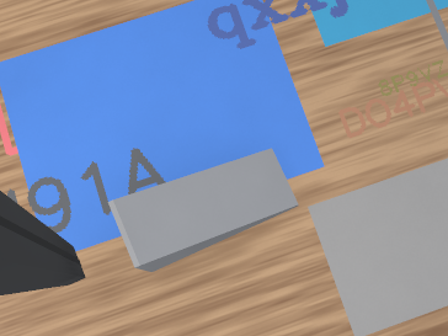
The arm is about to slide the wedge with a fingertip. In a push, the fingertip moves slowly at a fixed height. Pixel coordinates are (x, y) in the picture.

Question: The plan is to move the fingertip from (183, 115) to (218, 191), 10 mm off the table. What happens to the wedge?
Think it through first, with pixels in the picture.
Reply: In the picture, it goes mostly down.
The center of mass is at (190, 215).
The push's line passes right of the center of mass.
Pushing down, right of the center of mass, turns it clockwise.
Answer: It slides, and turns clockwise by about 25° (seen from above).
